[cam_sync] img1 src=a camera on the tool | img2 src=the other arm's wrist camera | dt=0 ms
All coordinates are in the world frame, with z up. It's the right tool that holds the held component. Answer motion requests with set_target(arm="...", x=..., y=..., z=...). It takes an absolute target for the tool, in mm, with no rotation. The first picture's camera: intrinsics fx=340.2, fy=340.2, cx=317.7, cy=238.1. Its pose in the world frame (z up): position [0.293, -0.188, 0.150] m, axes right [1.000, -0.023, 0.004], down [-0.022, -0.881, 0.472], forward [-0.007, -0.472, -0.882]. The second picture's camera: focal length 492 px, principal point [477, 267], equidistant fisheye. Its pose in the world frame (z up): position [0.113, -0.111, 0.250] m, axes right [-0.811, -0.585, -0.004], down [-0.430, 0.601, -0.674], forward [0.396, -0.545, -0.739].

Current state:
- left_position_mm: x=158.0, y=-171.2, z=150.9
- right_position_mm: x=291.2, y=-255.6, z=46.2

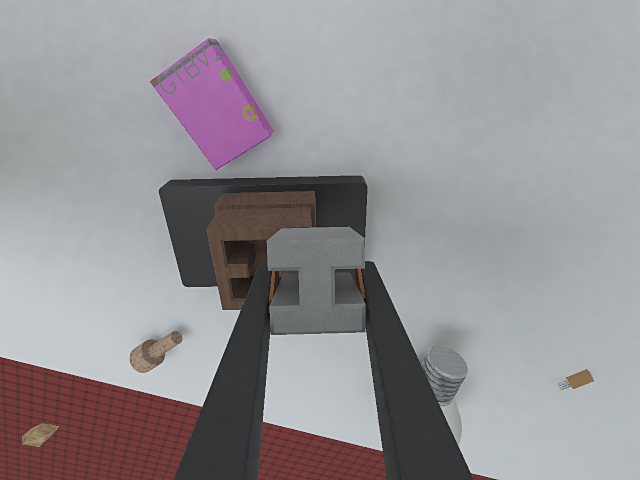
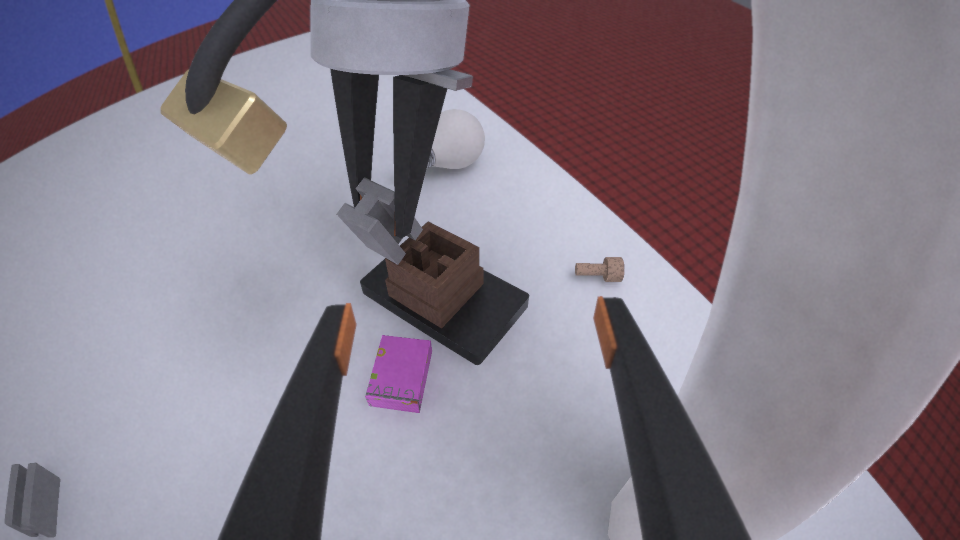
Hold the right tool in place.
set_target(arm="right", x=291.2, y=-255.6, z=46.2)
